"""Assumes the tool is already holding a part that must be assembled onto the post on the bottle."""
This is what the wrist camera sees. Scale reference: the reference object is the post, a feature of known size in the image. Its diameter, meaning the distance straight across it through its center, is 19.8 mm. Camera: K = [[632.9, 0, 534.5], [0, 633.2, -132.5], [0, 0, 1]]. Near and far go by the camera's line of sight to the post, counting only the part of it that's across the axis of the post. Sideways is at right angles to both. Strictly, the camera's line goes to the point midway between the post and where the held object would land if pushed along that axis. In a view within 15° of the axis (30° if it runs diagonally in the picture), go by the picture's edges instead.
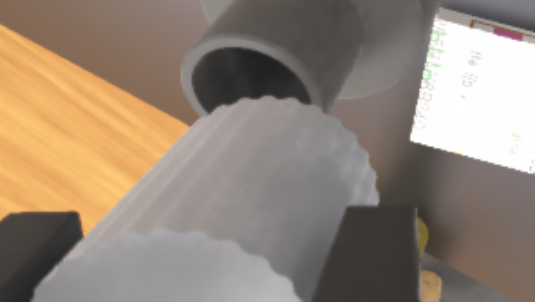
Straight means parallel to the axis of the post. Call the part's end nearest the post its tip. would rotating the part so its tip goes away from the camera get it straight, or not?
no
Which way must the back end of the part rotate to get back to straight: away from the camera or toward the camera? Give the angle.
Away from the camera, 22°
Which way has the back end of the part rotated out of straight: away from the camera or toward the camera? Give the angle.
Toward the camera, 22°
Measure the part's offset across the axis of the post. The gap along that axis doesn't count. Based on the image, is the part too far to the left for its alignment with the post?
No
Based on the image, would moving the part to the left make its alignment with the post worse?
No
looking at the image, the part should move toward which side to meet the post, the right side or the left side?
the left side
